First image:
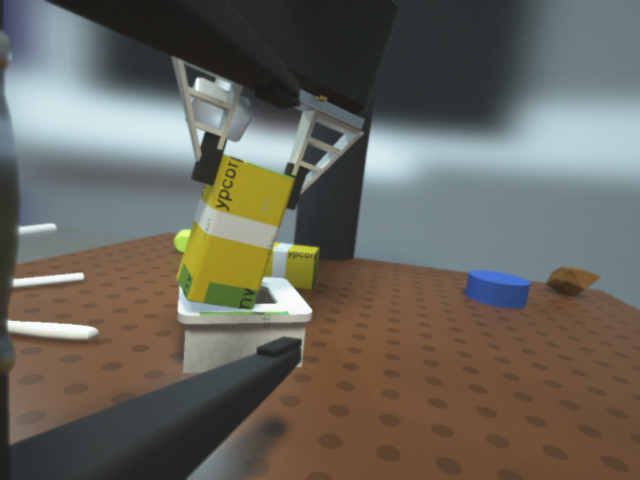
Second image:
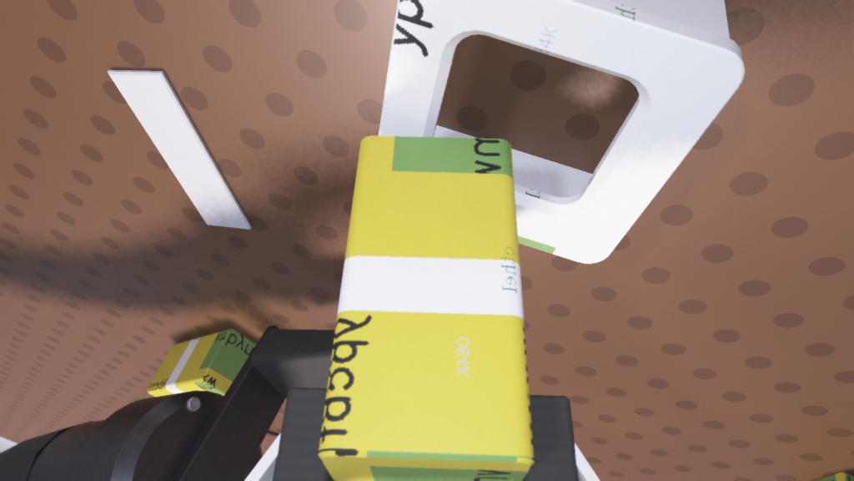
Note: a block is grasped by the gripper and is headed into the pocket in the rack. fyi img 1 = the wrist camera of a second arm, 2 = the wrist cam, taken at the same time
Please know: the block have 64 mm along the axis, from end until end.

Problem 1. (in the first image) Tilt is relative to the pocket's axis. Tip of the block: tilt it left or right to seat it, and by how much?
Right by 13°
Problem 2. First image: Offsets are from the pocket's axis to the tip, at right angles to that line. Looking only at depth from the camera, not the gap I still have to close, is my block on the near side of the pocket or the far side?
It's on the near side.
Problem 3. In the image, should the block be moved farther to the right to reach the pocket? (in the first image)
Yes
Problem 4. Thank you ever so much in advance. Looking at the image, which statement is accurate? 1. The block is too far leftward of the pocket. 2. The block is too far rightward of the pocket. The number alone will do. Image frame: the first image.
1
